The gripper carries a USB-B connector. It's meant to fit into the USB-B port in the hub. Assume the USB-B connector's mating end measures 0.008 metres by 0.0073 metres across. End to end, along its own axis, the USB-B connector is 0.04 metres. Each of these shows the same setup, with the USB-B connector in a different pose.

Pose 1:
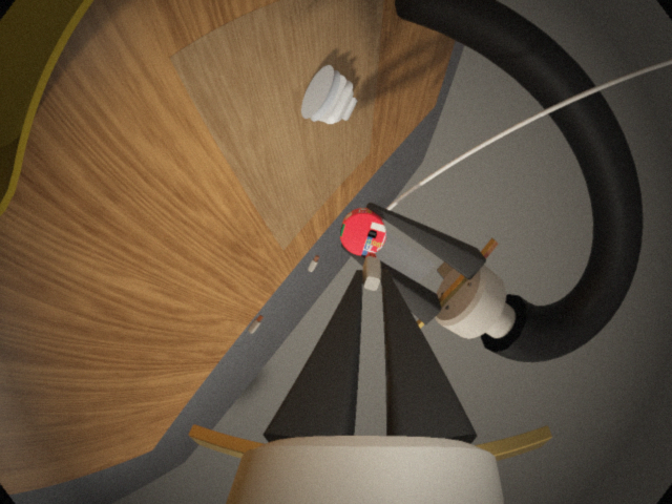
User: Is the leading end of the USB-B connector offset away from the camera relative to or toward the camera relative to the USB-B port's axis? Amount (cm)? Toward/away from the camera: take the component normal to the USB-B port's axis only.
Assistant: away, 0.76 cm
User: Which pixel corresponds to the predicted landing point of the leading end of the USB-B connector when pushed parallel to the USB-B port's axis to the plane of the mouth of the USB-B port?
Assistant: (370,241)

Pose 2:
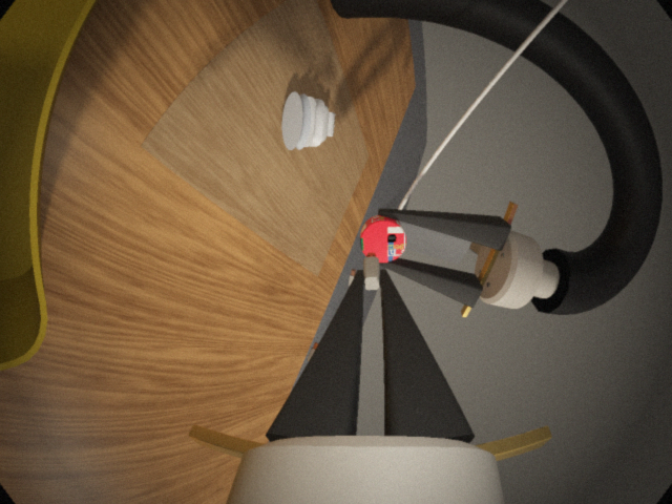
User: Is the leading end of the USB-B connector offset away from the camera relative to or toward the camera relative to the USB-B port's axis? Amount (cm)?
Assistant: away, 0.22 cm
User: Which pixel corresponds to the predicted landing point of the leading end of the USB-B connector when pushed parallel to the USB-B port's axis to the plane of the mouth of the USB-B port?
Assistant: (371,243)
